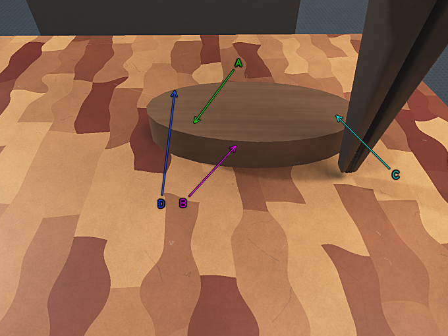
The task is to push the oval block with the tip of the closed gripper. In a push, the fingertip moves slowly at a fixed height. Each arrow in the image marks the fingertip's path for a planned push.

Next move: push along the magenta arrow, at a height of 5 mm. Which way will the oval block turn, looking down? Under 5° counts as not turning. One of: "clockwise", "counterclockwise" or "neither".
neither
